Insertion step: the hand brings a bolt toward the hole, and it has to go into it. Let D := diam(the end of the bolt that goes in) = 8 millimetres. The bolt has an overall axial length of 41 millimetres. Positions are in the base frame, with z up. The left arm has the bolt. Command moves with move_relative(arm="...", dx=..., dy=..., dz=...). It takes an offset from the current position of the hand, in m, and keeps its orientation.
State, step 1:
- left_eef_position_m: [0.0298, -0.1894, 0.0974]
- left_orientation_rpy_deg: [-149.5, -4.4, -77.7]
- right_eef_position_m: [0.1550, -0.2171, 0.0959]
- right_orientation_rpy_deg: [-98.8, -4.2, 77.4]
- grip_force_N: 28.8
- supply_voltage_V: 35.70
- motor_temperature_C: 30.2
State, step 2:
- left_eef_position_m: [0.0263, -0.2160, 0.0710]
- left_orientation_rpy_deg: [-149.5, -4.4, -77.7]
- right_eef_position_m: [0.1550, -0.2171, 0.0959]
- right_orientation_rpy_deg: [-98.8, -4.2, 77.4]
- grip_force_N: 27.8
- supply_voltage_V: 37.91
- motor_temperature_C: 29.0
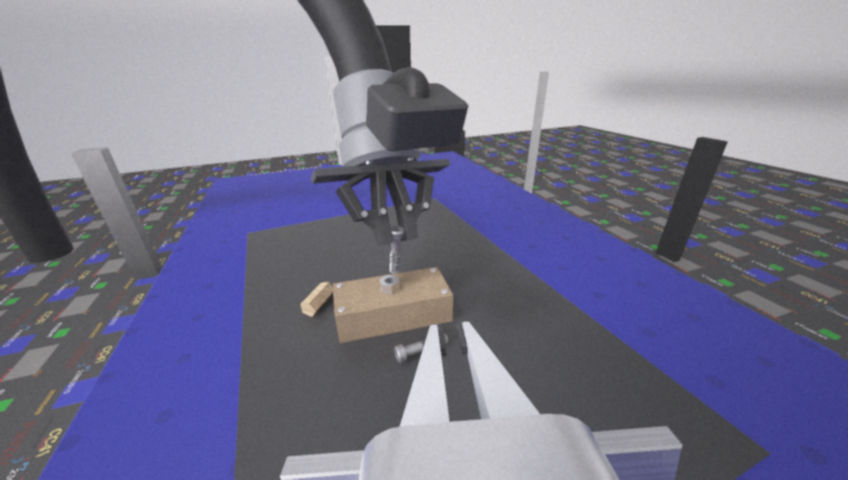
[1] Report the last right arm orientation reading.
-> [-98.8, -4.2, 77.4]
